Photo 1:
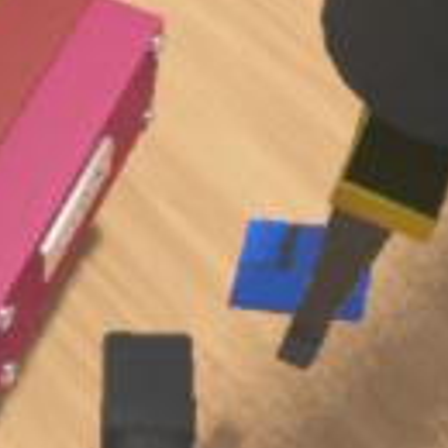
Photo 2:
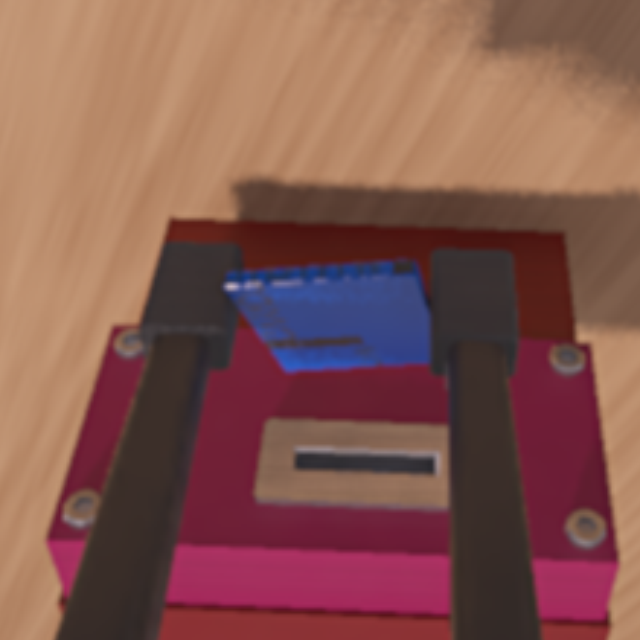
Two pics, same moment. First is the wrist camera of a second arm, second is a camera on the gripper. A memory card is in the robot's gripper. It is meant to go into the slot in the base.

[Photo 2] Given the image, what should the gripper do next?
Swing the memory card's rear end 10 deg right and 19 deg farther from the camera, pivoting on its leading end. Move the memory card 10.9 mm farther from the camera. Then slide it straight in.
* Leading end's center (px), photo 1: (239, 262)
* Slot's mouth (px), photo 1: (78, 210)
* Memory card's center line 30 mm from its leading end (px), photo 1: (361, 274)
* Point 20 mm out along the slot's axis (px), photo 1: (150, 241)
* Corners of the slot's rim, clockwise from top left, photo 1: (101, 166), (100, 174), (56, 254), (56, 247)
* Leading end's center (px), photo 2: (365, 360)
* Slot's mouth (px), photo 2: (365, 461)
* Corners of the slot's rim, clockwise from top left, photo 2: (295, 448), (436, 454), (436, 474), (292, 468)
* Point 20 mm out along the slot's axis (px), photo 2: (364, 393)
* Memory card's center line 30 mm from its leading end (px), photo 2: (321, 279)
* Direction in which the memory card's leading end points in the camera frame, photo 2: [0.15, 0.53, 0.83]
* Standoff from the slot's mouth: 43.0 mm
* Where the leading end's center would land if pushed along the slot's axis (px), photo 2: (366, 517)
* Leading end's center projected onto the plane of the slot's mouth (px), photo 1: (78, 191)
